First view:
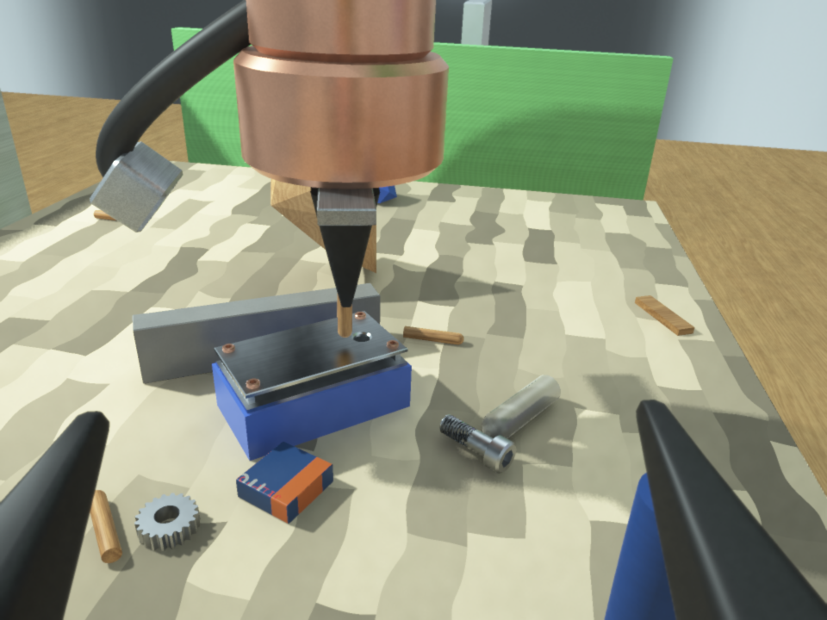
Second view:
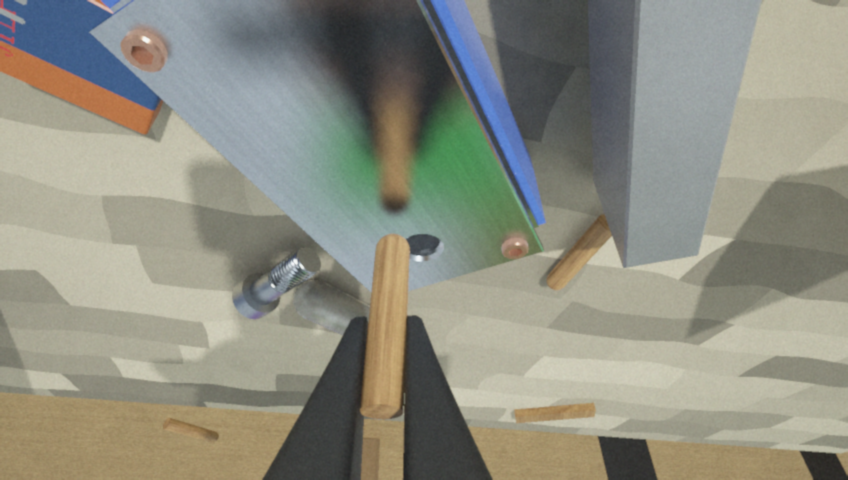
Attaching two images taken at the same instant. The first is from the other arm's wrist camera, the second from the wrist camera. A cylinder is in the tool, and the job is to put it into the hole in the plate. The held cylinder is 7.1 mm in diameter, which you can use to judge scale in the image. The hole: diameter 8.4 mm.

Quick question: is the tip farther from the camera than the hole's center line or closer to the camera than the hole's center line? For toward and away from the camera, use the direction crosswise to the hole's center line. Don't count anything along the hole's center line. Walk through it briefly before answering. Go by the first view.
The first view: tip at (344, 336), hole at (361, 336)
The second view: tip at (393, 237), hole at (422, 248)
Let g be the gap along the axis, d the offset away from the first view's camera, and s the offset to the right in the first view
s ≈ -8.3 mm
In the first view it looks 0.2 mm out along the axis: 0.86 g + 0.5 d + 0.01 s = 0.2
In the second view it looks -6.0 mm across the axis (right is positive): 1.0 d - 0.01 s = -6.0
Solving: g = 3.9 mm, d = -6.1 mm
Answer: closer
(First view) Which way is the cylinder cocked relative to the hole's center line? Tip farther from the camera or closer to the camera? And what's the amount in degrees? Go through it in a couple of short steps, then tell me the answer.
Tip at (344, 336)
10 mm back along its center line: (344, 318)
If it were straight, that would be at (344, 318)
The difference has a component of 0.2 px closer to the camera
At about 0.99 px/mm, that's 0.2 / 0.99 = 0.2 mm
Its tail end leans asin(0.2 / 10) = 1° that way, so its tip points farther from the camera
Answer: farther, 1°
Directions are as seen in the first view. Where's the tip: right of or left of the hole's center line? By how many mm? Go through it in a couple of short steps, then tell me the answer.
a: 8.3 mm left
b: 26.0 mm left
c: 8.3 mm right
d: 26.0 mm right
Tip at (344, 336), hole at (361, 336)
Gap along the axis ≈ 3.8 mm
Pushed straight in, it lands at (345, 343)
Its miss has a component of 16.7 px left
Scale that way ≈ 2.01 px/mm
Offset = 16.7 / 2.01 = 8.3 mm
Answer: a
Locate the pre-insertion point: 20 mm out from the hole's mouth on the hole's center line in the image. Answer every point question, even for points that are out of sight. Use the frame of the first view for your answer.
(361, 301)
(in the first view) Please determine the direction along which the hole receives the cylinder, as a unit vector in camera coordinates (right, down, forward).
[-0.04, 0.88, 0.47]
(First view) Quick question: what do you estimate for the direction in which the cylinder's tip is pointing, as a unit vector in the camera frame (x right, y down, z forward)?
[-0.05, 0.87, 0.49]
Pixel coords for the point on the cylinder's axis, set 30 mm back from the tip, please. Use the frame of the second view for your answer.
(384, 372)
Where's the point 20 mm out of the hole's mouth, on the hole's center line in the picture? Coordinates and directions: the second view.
(422, 324)
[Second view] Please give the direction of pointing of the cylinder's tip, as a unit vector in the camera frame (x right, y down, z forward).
[0.01, -0.79, 0.62]
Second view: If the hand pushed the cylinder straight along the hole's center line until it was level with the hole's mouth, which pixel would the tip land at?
(393, 224)
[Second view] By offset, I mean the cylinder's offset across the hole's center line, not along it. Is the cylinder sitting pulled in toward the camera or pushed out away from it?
Pulled in toward the camera, 8.1 mm.
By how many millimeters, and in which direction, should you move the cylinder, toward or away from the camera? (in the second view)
8.1 mm away from the camera
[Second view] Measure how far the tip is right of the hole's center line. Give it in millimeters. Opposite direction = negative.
-6.3
